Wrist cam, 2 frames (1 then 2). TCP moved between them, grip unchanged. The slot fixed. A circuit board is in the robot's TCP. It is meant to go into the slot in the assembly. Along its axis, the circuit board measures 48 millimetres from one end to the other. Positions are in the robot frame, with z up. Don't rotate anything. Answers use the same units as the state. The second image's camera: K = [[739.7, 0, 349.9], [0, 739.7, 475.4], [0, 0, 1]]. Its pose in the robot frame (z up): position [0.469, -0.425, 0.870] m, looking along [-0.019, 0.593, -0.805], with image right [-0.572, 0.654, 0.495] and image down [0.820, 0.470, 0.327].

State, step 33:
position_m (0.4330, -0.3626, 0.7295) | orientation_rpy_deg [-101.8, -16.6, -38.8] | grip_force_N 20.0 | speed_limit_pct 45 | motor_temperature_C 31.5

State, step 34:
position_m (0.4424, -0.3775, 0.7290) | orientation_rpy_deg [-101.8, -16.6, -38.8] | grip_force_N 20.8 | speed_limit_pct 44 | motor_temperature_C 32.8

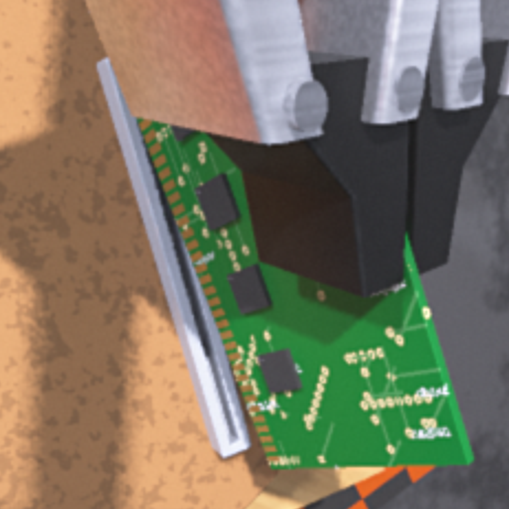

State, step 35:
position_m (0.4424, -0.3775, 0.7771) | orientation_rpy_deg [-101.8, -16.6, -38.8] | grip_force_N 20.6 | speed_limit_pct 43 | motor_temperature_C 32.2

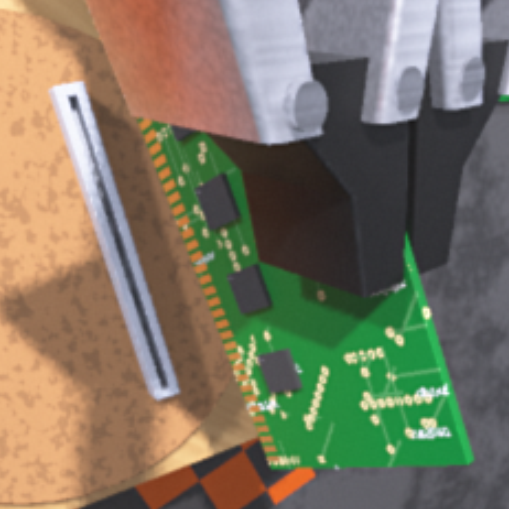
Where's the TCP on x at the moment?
0.4424
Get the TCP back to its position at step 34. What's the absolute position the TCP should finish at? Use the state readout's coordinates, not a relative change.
(0.4424, -0.3775, 0.7290)
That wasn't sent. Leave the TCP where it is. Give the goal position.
(0.4424, -0.3775, 0.7771)
